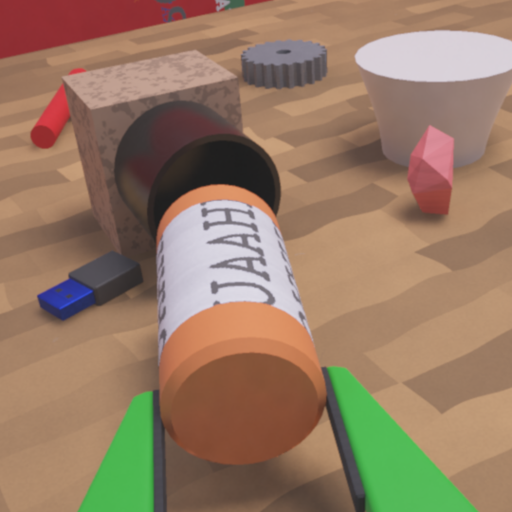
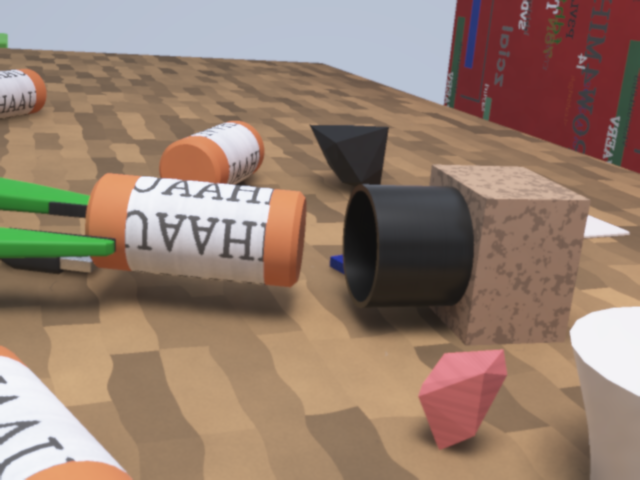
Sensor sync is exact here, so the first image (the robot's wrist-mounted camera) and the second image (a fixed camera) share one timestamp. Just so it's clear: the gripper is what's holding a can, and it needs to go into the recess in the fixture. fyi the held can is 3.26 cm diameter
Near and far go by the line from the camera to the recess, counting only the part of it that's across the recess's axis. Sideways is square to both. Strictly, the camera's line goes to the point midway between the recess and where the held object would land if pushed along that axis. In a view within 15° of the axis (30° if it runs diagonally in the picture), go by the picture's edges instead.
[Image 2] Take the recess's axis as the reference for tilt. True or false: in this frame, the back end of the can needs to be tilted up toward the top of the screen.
False

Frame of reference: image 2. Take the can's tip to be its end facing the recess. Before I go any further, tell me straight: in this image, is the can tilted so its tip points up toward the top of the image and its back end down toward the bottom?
No

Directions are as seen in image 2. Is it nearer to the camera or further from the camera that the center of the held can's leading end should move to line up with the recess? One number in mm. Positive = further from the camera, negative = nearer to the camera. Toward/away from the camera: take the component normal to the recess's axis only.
-6.8

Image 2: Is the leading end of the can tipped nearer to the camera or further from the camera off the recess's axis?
Nearer

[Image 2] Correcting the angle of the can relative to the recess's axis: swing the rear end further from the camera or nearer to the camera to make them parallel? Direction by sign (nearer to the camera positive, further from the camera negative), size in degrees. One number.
17.5
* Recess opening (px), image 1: (216, 204)
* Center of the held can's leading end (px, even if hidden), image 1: (218, 238)
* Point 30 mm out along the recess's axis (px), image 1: (260, 248)
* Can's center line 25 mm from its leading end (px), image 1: (226, 288)
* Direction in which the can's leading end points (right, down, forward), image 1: [-0.14, -0.58, 0.80]
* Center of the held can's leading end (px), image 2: (301, 240)
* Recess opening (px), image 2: (359, 246)
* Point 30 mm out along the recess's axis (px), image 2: (271, 246)
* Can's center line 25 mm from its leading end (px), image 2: (228, 232)
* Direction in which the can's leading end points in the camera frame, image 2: [0.99, 0.10, -0.05]
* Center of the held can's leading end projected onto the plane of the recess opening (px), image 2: (353, 240)
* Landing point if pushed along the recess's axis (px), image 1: (193, 211)

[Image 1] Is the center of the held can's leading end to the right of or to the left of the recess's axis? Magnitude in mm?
6.1 mm left

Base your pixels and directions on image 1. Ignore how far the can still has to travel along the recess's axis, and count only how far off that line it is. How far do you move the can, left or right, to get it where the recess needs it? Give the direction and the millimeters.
6.1 mm right

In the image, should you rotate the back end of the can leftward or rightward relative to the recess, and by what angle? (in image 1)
Rightward, 15.4°

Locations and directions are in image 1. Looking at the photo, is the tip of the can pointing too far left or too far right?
It's pointing too far right.
